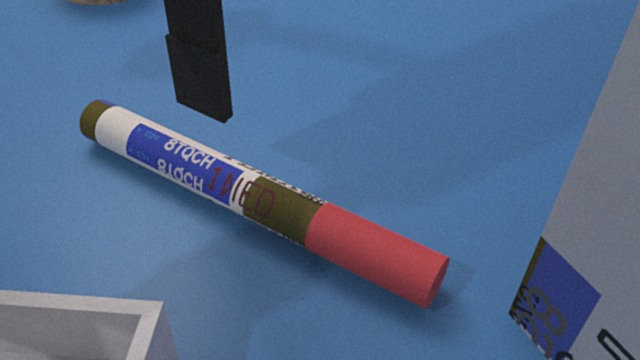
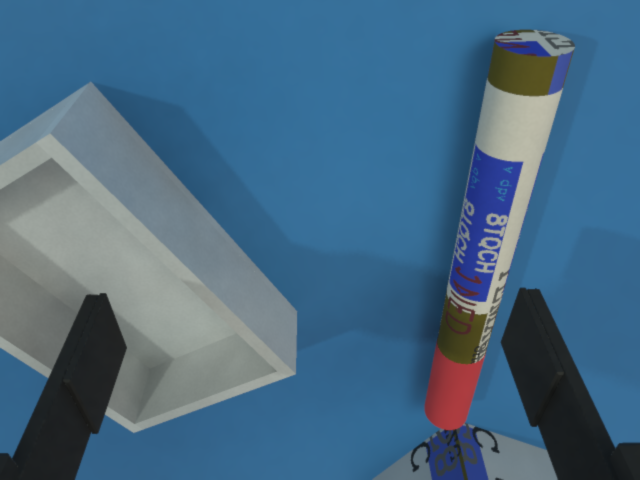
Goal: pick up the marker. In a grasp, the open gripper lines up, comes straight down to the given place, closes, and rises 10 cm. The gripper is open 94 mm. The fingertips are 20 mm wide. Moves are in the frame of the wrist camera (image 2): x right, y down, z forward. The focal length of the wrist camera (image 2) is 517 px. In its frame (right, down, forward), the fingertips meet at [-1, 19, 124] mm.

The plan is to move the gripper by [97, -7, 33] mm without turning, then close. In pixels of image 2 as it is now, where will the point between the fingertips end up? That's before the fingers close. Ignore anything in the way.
[635, 278]

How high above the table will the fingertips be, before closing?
6 mm

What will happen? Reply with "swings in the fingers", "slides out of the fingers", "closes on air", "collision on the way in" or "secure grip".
collision on the way in
